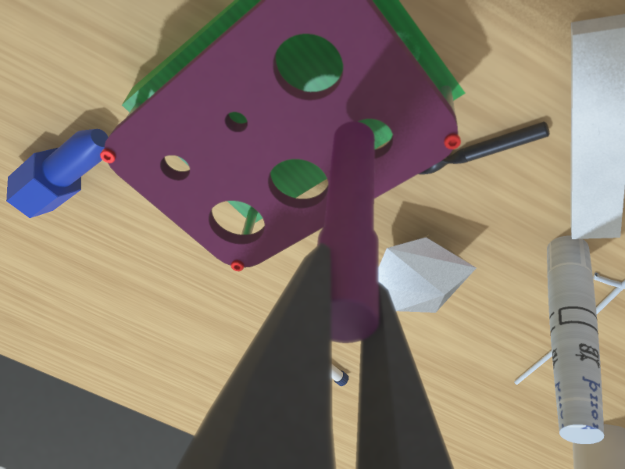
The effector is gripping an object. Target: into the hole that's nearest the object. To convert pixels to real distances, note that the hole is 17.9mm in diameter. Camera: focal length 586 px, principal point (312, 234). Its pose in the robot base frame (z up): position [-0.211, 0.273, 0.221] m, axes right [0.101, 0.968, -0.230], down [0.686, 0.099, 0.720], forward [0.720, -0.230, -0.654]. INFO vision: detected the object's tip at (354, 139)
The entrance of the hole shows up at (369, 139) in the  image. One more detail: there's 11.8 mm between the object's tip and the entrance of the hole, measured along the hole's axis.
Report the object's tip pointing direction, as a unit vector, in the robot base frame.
[0.07, -0.15, -0.99]
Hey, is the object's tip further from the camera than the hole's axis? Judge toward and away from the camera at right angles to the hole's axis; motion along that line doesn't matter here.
no
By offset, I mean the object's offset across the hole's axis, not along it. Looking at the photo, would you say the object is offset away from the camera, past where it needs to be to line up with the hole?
No
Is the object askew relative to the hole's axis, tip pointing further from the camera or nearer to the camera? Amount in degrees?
nearer, 1 degree
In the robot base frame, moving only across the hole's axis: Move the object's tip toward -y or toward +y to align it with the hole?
+y
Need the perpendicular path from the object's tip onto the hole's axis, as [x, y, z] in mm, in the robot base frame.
[7.6, 4.9, 0.1]
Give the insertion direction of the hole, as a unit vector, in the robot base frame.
[0.10, -0.13, -0.99]
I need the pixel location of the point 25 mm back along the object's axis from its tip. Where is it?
(351, 181)
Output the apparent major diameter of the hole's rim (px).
47 px
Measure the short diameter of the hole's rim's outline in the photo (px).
40 px
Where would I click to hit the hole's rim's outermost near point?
(371, 118)
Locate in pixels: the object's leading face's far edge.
(353, 156)
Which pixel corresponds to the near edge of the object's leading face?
(355, 121)
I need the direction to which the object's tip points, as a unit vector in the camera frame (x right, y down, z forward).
[0.08, -0.67, 0.73]
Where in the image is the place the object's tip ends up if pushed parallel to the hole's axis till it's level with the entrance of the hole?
(355, 122)
